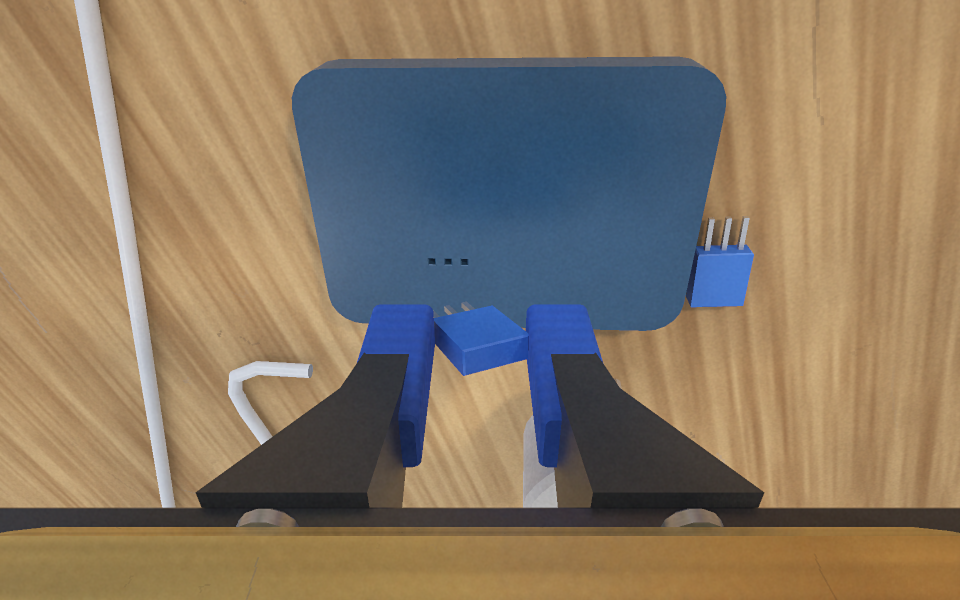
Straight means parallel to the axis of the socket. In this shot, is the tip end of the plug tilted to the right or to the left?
It's tilted to the left.

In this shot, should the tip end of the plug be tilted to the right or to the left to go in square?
It should be tilted to the right.

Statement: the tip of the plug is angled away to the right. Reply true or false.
false

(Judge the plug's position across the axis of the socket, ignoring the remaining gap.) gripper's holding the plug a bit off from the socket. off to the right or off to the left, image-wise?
to the right

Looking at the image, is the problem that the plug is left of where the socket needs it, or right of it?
It's right of it.

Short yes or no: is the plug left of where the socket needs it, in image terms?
No

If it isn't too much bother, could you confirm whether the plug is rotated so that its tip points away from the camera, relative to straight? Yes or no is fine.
Yes
